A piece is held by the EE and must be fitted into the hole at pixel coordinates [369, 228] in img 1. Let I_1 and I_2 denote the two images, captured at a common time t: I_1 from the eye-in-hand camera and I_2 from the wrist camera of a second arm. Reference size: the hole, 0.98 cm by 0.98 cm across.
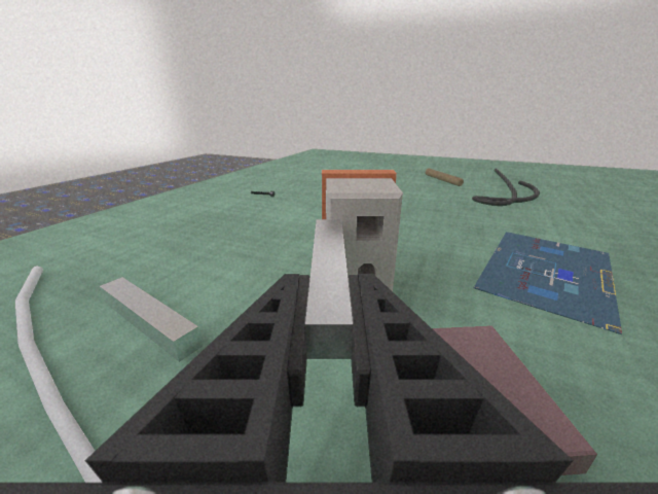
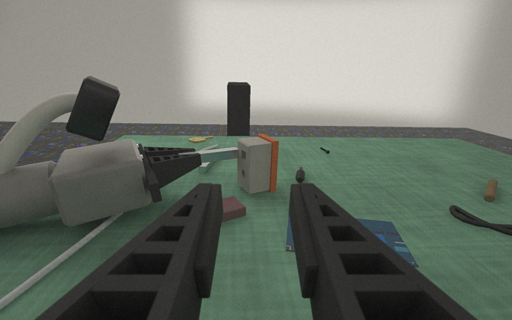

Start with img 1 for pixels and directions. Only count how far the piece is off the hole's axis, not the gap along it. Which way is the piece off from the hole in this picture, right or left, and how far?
Left, 15.0 mm
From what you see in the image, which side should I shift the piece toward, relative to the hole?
The right
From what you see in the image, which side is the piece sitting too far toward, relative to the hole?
The left
